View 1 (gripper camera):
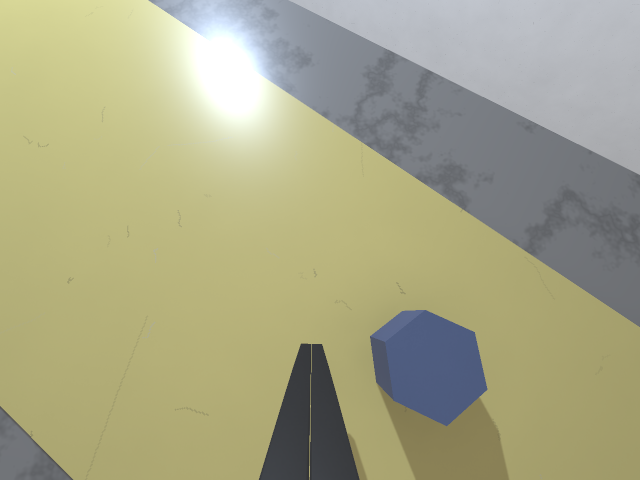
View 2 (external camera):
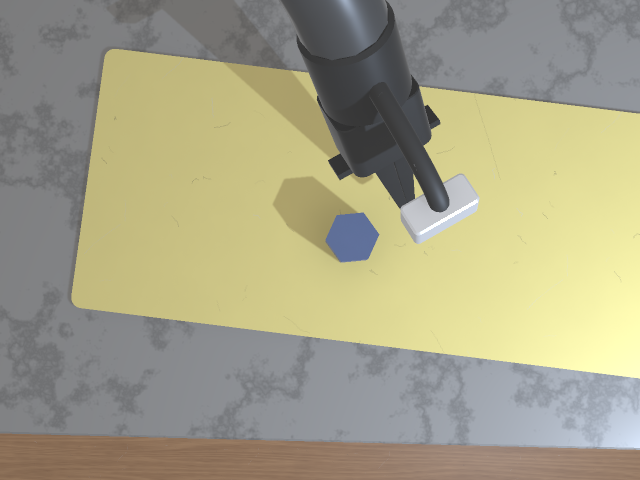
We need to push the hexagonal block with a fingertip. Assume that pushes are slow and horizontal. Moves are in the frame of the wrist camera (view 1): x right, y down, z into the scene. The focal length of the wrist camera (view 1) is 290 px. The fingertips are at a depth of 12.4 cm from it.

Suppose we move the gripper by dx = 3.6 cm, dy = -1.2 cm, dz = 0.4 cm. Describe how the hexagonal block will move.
It slides, and turns clockwise by about 10° (seen from above).
